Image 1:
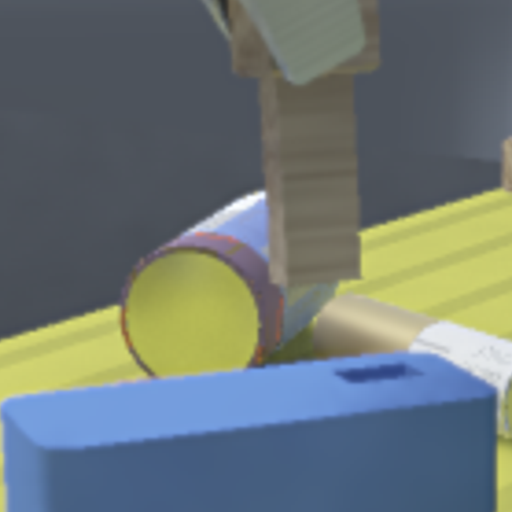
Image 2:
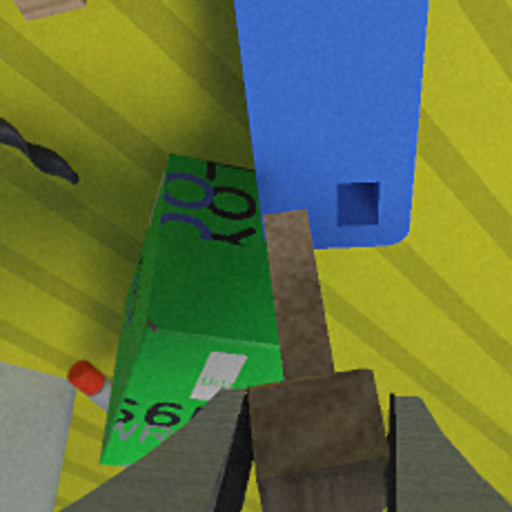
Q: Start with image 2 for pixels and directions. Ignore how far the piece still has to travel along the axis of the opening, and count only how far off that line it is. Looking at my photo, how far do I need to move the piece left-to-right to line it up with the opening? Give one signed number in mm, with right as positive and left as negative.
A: +13 mm

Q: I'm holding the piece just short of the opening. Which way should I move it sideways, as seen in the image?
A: Right.

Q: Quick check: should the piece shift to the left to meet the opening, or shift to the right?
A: It should shift to the right.

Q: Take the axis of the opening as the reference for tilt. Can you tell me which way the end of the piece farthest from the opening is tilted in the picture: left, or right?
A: Right

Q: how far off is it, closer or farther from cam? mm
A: closer, 16 mm
